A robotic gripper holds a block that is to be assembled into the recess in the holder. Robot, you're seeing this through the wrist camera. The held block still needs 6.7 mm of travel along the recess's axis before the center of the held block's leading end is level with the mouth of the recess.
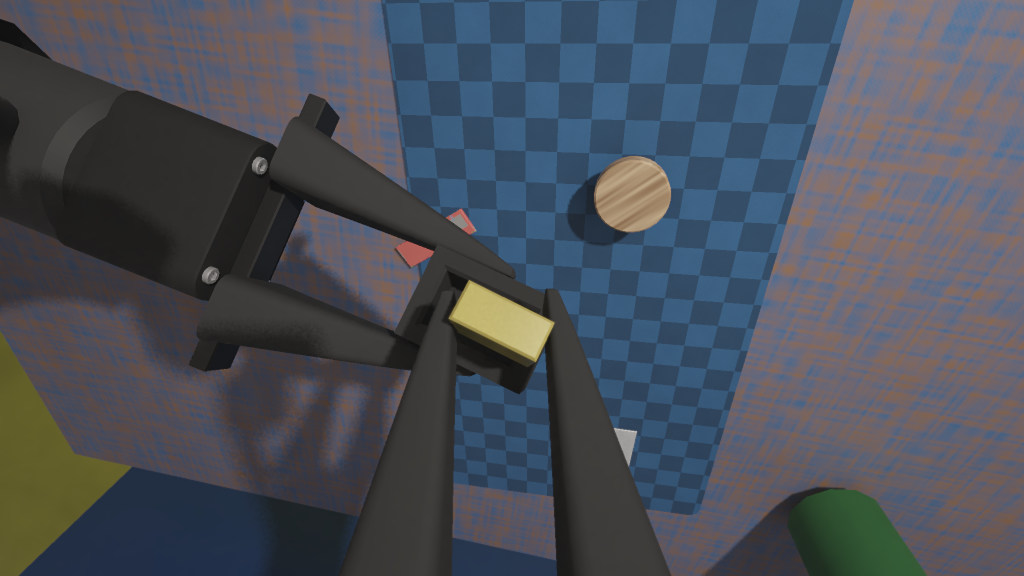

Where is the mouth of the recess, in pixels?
[477, 317]
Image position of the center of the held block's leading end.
[499, 333]
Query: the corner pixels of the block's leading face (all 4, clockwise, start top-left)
[473, 302], [539, 335], [526, 364], [459, 330]
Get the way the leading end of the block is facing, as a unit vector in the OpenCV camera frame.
[-0.07, 0.19, 0.98]
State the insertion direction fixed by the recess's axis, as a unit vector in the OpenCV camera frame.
[0.09, 0.12, 0.99]
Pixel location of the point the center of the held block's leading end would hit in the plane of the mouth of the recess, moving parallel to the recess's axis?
[503, 334]
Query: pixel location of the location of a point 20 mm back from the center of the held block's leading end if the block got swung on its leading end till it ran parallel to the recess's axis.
[487, 328]
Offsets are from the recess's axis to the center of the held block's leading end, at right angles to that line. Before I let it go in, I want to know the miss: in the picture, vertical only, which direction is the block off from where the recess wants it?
Down
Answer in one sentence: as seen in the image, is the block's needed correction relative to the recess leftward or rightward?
Its needed correction is leftward.
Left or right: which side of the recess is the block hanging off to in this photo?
right
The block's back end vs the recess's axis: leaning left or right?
Right
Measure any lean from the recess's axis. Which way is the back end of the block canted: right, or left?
It's canted right.
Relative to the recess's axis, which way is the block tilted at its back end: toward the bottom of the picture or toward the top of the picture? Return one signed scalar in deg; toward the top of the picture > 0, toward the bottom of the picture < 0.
4.1
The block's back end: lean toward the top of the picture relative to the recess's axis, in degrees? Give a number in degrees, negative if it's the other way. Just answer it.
4.1
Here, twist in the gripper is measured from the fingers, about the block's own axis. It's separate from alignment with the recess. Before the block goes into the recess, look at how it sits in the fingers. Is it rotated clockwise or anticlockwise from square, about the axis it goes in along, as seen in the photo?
It's rotated clockwise from square.
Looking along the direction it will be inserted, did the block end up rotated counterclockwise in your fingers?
No
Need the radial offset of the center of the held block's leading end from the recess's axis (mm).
8.6 mm
